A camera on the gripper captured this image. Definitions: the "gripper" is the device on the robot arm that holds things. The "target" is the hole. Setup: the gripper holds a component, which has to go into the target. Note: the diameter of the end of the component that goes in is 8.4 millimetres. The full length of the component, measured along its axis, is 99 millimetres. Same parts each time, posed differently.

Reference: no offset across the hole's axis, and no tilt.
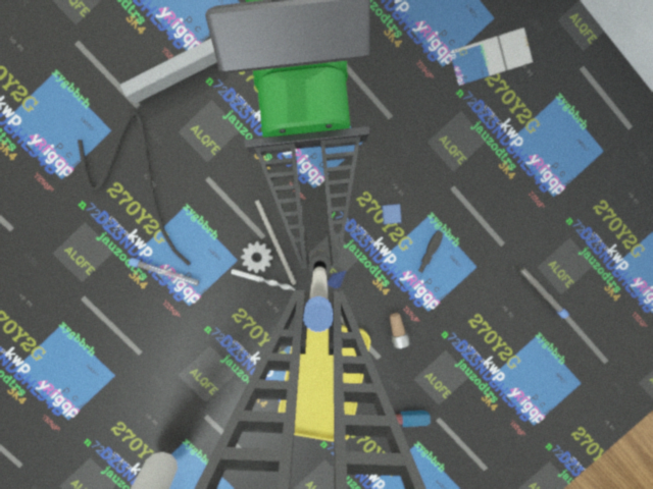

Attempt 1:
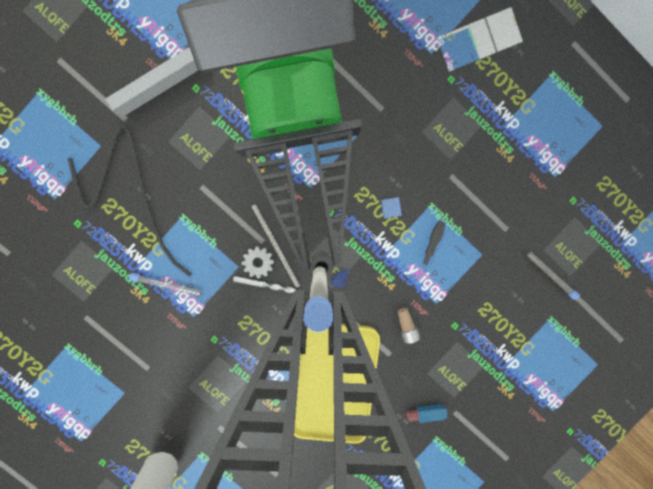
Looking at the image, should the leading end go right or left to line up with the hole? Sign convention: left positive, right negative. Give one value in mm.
-1.3
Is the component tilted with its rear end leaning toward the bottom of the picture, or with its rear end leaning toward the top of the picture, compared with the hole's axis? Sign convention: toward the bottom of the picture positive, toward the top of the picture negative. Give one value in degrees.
0
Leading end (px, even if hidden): (319, 273)
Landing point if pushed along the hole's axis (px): (319, 268)
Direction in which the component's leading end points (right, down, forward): [0.00, -0.08, 1.00]

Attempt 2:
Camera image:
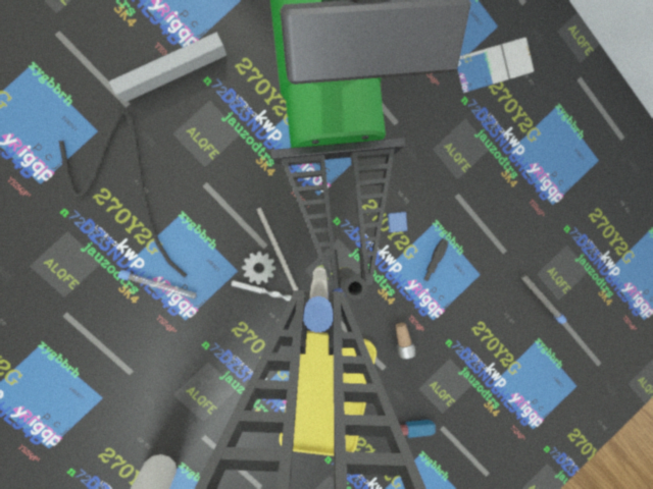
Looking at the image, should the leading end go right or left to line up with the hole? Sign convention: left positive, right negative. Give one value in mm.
-25.3
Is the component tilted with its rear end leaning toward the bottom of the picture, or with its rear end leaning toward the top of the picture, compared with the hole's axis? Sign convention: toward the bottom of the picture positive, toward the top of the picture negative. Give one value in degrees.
0
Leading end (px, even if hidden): (319, 273)
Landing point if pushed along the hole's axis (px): (318, 271)
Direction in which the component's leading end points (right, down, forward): [0.00, -0.08, 1.00]

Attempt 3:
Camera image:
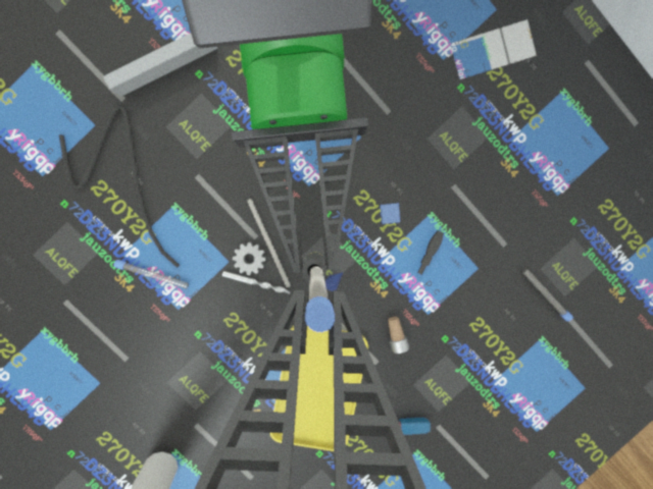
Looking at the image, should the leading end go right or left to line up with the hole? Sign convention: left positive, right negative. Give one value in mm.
+1.6
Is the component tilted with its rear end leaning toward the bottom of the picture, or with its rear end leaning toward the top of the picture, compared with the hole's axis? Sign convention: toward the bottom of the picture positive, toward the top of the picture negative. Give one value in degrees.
0
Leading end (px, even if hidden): (316, 273)
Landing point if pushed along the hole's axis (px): (316, 271)
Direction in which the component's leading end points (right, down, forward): [-0.02, -0.08, 1.00]

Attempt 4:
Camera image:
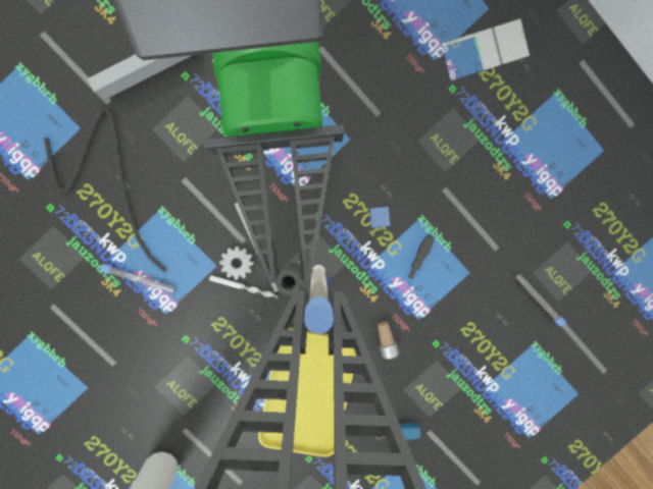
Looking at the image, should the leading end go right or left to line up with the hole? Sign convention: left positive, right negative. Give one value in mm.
+20.2
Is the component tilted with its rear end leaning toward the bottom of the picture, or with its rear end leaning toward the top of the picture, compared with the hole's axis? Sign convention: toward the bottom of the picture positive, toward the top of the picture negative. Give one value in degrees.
+1
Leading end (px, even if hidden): (318, 271)
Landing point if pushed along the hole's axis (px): (318, 270)
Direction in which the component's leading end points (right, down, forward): [-0.01, -0.10, 1.00]

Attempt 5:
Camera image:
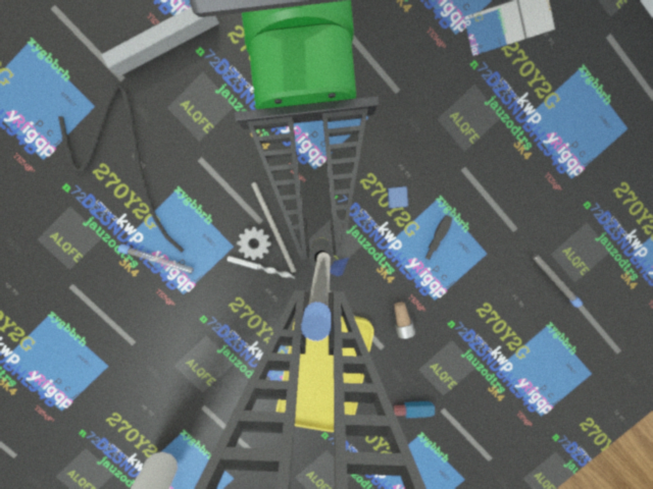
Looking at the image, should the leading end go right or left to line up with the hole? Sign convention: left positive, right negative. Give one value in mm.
+1.5
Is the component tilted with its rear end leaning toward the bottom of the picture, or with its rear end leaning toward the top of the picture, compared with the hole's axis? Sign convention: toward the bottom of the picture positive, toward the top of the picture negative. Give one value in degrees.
+5
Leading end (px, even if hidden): (323, 258)
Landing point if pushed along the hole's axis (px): (323, 257)
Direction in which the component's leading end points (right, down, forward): [0.04, -0.21, 0.98]

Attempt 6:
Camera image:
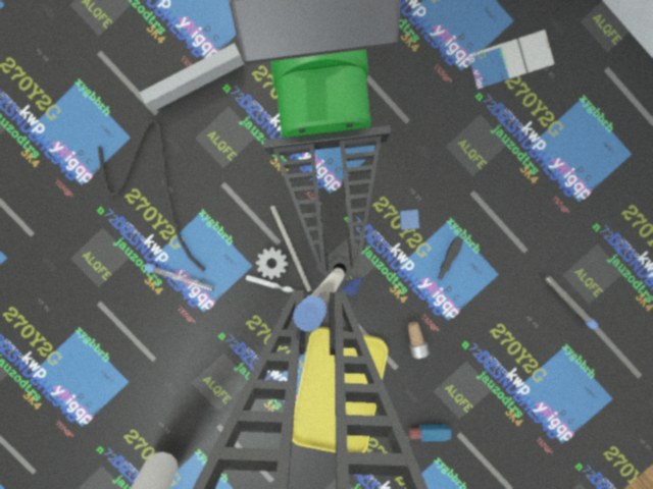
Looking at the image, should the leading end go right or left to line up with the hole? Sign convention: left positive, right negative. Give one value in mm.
-1.5
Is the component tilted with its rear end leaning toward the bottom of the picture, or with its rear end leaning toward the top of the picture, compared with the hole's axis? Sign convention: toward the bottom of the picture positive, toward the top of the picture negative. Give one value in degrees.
+1
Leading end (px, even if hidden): (338, 274)
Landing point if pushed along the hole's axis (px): (337, 270)
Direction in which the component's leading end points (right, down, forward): [0.16, -0.07, 0.98]

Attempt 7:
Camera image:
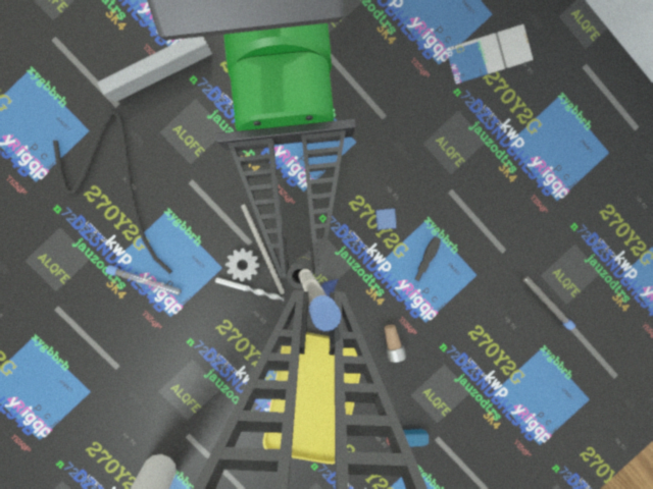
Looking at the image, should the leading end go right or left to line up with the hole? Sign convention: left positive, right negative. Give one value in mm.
+4.0
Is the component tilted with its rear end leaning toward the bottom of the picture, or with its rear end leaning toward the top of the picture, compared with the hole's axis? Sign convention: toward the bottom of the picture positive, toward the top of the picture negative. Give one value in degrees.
0
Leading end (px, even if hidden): (305, 275)
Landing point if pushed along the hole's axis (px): (305, 275)
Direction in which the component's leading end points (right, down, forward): [-0.12, -0.06, 0.99]
